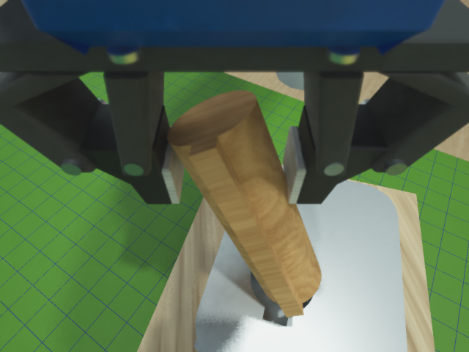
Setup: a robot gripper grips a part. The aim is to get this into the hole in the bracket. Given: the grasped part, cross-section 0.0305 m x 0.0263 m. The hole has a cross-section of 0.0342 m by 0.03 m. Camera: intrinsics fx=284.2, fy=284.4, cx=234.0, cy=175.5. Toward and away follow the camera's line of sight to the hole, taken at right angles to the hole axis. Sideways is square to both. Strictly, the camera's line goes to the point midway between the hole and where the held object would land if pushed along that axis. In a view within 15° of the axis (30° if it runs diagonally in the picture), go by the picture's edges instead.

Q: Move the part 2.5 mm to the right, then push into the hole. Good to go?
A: No. That move goes the wrong way. Tilt the part's top 26 deg to the right, pivoting on its lower end. Roll it 16 deg clockwise, as seen from its top. Shift the part 2.5 mm to the left. Then slide it straight in.
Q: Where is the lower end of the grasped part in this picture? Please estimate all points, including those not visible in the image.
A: [290, 275]
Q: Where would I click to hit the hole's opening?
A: [282, 279]
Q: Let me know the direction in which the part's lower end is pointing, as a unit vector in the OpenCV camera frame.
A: [0.38, 0.73, 0.57]
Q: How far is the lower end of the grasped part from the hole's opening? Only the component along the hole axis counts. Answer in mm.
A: 10.0 mm
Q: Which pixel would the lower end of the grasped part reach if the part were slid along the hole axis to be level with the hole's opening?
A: [287, 283]
